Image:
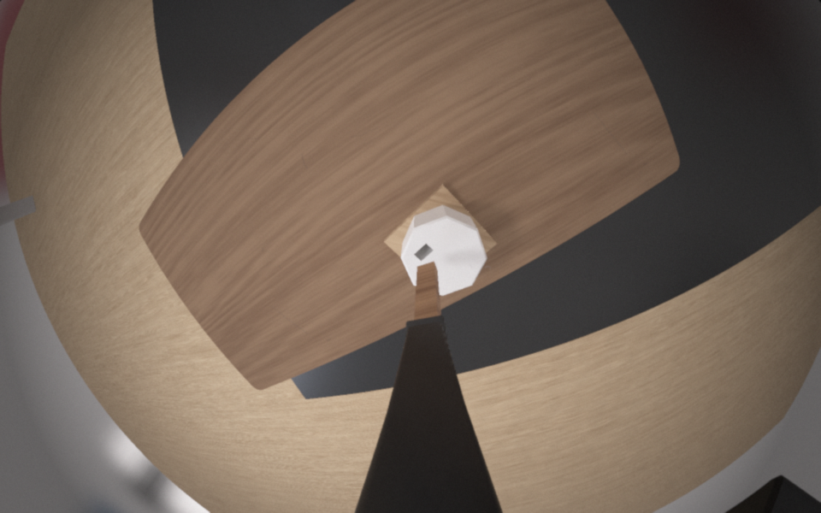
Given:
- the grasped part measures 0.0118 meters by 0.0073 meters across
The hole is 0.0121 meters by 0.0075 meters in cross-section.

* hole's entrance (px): (423, 252)
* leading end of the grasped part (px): (427, 268)
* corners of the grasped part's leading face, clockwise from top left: (417, 266), (434, 261), (437, 270), (420, 275)
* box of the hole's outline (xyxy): [413, 243, 433, 261]
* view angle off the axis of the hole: 22.7 degrees
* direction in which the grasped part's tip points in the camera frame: [0.04, -0.42, 0.90]
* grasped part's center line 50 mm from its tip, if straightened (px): (430, 310)
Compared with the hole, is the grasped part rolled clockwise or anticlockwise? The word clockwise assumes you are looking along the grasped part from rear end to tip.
clockwise
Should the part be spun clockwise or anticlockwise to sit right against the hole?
anticlockwise
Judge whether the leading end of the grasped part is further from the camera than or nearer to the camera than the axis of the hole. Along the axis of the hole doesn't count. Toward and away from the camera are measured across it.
further
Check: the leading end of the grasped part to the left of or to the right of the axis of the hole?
right
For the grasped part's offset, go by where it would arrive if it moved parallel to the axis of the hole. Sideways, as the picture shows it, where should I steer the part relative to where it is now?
Further left
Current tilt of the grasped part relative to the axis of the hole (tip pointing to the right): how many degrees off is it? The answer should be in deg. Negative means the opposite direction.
1.4
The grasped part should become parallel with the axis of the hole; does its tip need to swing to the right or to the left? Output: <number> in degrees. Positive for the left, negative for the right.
1.4
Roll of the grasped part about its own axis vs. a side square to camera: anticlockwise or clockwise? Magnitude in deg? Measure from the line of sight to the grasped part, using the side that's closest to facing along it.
anticlockwise, 18.1 degrees
